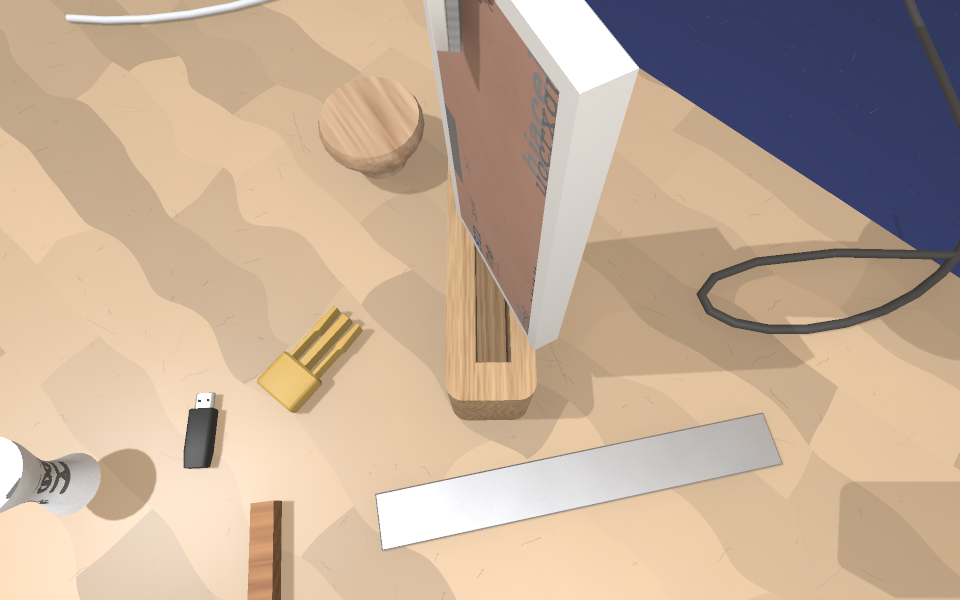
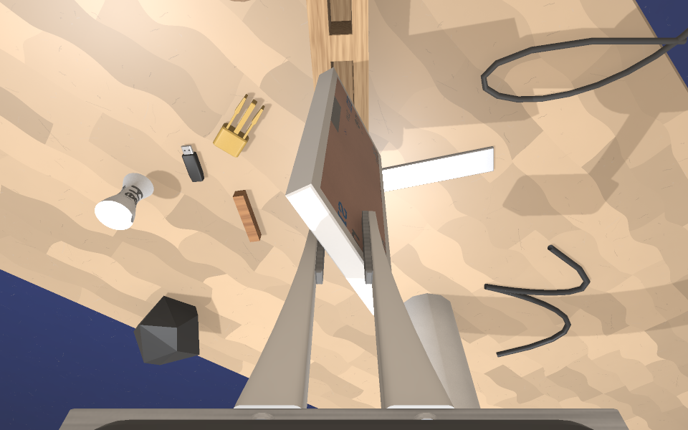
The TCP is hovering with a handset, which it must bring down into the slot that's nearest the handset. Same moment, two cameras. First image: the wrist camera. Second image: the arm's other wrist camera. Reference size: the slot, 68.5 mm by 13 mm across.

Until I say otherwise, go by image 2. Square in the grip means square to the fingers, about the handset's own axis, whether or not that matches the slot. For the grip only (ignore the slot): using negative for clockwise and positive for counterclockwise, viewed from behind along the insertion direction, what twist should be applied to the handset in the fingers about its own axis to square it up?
-28°
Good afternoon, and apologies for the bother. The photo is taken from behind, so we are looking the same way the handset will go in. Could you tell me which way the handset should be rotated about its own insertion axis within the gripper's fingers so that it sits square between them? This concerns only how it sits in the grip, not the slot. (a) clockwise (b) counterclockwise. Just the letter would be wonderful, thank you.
a
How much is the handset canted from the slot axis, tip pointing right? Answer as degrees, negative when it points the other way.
2
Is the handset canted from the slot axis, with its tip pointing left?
No
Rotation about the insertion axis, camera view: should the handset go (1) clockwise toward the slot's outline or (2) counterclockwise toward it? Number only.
1
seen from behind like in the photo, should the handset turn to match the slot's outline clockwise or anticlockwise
clockwise
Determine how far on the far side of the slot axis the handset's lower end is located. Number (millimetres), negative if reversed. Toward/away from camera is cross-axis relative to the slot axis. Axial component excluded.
0
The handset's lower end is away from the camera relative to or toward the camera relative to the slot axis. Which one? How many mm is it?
0 mm
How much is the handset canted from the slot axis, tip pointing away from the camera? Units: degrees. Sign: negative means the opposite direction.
0
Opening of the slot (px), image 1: (491, 276)
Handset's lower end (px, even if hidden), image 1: (504, 273)
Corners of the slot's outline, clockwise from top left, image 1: (474, 201), (506, 200), (511, 361), (475, 362)
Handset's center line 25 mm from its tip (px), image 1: (504, 243)
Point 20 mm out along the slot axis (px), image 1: (492, 253)
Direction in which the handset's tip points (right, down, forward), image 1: [0.04, 0.37, 0.93]
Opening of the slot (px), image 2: (344, 117)
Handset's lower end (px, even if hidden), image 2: (351, 117)
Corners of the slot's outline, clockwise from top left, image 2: (330, 61), (353, 60), (355, 164), (336, 164)
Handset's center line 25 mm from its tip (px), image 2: (351, 134)
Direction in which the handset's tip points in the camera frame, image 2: [0.03, -0.59, 0.81]
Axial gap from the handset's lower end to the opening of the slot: 2 mm
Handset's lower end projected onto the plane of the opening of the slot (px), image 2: (351, 116)
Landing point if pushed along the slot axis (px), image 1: (504, 275)
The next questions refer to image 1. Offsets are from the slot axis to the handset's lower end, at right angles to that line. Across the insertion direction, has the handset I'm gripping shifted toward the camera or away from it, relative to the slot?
It has shifted away from the camera.
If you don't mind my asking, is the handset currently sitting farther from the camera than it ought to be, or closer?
farther
